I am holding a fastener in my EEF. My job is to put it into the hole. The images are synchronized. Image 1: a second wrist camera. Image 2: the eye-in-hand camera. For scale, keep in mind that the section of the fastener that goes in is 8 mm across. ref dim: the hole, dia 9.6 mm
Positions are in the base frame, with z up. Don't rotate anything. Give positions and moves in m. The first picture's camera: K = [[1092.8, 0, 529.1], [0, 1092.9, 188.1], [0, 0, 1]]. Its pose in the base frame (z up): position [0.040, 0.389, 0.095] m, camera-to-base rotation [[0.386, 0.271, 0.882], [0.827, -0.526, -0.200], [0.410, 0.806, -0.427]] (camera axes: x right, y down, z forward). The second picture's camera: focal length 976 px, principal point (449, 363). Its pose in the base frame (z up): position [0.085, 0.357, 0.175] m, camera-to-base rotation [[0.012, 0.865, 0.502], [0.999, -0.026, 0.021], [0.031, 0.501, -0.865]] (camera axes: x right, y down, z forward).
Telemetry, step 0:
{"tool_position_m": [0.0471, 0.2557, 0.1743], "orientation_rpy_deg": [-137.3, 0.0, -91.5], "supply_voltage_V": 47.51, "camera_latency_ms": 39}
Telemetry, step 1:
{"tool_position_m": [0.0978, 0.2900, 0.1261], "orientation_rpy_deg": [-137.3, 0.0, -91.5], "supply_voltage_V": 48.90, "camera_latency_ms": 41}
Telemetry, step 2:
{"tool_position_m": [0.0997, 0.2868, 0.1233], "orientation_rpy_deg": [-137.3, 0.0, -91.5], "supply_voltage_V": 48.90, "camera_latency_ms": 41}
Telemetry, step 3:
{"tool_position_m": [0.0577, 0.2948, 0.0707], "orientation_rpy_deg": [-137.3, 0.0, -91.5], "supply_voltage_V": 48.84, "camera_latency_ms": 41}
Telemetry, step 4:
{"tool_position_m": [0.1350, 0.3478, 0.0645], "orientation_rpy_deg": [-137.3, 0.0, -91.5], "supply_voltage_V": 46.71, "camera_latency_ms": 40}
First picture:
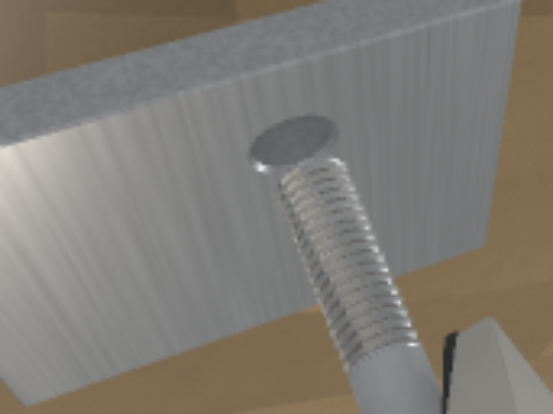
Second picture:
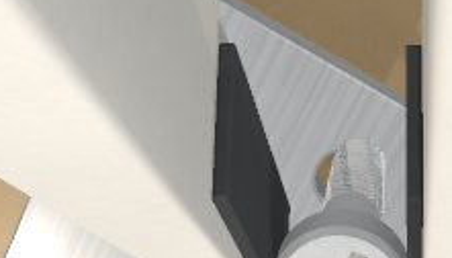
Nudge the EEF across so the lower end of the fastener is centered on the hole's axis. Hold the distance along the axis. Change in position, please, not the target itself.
[0.0059, -0.0031, 0.0000]

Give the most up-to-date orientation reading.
[-137.3, 0.0, -91.5]
